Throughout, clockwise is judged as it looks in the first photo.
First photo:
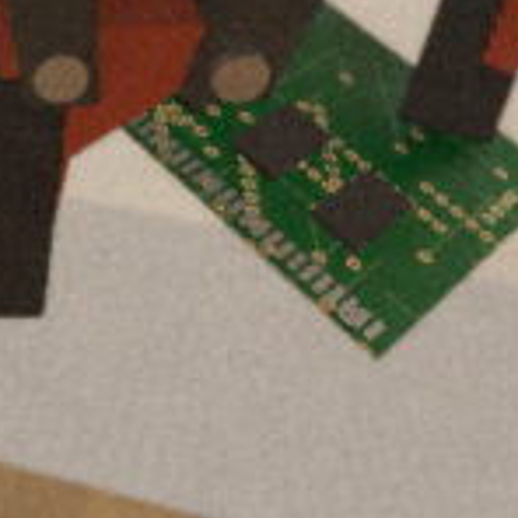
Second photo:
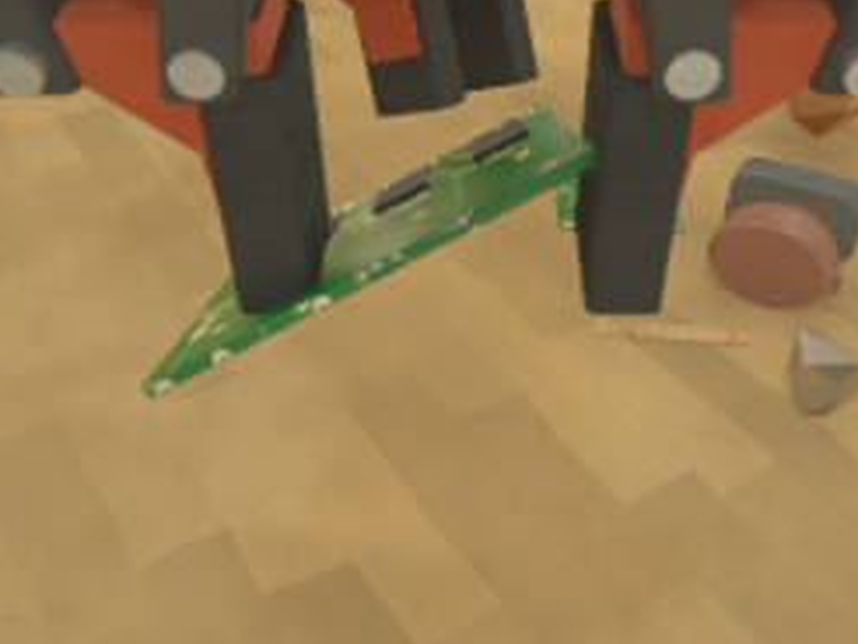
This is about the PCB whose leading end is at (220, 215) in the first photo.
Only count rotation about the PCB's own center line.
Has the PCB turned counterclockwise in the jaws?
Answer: no

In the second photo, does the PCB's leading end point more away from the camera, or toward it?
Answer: away

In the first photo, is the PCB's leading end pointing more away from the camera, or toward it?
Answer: toward
